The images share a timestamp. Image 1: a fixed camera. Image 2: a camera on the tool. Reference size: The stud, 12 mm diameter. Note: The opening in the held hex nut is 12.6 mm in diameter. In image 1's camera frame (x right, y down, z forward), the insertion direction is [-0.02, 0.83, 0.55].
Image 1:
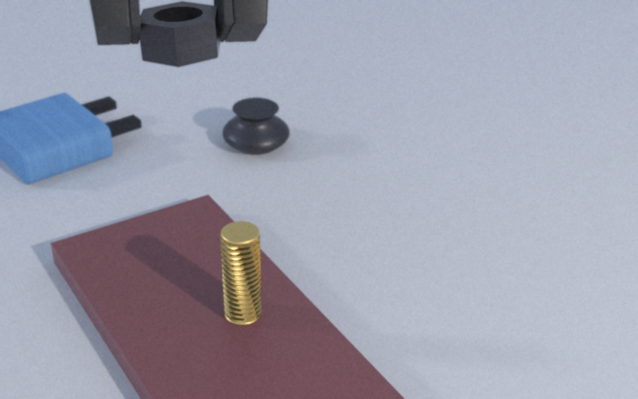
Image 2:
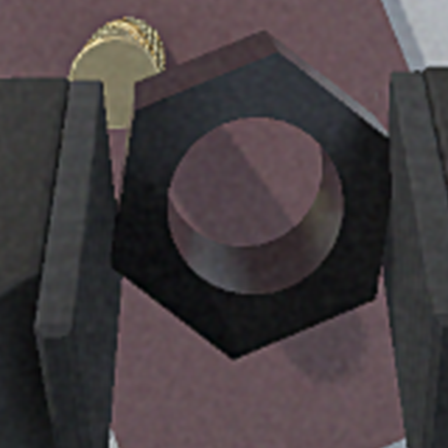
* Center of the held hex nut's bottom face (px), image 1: (182, 52)
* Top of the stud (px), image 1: (240, 231)
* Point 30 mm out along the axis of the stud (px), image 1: (237, 144)
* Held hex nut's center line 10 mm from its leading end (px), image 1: (178, 14)
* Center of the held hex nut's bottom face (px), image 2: (243, 167)
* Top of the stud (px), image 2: (114, 82)
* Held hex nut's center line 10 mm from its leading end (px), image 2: (255, 205)
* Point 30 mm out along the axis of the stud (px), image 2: (97, 119)
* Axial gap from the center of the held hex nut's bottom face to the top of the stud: 58.8 mm
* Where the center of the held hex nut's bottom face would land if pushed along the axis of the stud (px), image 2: (222, 78)
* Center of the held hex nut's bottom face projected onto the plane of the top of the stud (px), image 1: (194, 236)
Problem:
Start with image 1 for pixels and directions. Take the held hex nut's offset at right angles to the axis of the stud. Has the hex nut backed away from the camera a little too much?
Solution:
No
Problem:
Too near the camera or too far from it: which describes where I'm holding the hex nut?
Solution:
Too near the camera.
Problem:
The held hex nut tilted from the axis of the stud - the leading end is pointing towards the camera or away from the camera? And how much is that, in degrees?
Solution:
Towards, 4.3°
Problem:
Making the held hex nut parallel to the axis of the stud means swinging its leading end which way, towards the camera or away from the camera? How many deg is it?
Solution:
Away, 4.3°
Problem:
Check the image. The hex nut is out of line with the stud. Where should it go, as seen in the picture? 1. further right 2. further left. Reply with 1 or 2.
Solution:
1
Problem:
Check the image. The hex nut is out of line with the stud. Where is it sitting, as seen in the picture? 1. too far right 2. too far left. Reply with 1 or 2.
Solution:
2
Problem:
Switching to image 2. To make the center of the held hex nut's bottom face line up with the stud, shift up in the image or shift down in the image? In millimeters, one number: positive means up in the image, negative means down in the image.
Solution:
-0.5
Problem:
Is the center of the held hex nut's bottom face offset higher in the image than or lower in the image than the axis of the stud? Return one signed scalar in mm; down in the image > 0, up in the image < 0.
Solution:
-0.5
